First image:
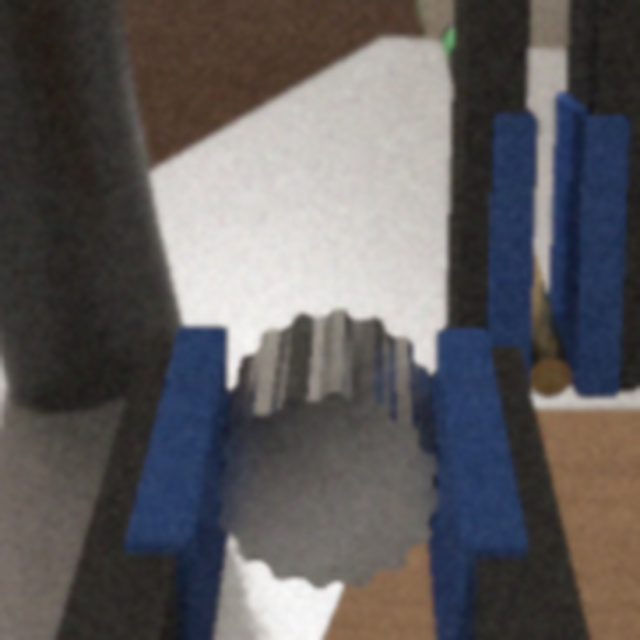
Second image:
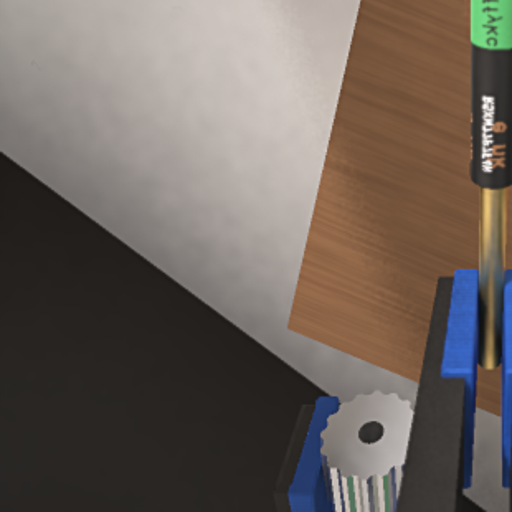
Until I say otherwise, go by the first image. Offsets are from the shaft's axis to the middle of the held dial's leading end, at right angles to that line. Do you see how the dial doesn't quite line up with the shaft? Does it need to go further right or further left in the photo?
It needs to go further right.
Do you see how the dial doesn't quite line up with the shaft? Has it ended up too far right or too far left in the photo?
It's ended up too far left.
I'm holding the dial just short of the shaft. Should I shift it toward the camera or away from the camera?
I should shift it away from the camera.
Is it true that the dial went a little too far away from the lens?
No
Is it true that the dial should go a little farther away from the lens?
Yes
